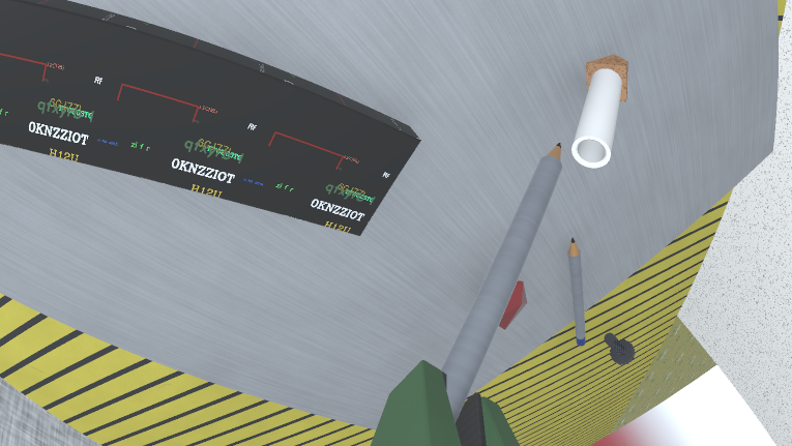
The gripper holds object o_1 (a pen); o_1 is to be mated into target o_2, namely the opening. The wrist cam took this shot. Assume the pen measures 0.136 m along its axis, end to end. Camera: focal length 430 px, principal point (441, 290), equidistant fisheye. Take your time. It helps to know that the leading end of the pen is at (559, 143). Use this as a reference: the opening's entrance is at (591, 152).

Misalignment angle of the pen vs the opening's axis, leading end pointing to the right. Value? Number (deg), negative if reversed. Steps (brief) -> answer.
Leading end at (559, 143)
50 mm back along its center line: (516, 245)
If it were straight, that would be at (522, 250)
The difference has a component of 7.0 px to the left
At about 3.7 px/mm, that's 7.0 / 3.7 = 1.9 mm
Its rear end leans asin(1.9 / 50) = 2° that way, so its leading end points to the right
Answer: 2
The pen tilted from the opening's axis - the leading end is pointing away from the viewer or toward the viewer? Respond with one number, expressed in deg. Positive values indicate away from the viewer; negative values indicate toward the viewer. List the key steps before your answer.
If it were straight, the pen would be seen about 37° from end-on
It's seen about 36° from end-on
Its rear end leans 37 - 36 = 1° toward the viewer, so its leading end points away from the viewer
Answer: 1
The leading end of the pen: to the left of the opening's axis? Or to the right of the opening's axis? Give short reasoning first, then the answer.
Leading end at (559, 143), opening at (591, 152)
Gap along the axis ≈ 1.1 mm
Pushed straight in, it lands at (560, 141)
Its miss has a component of 32.5 px to the left
Scale that way ≈ 2.88 px/mm
Offset = 32.5 / 2.88 = 11.3 mm
Answer: left
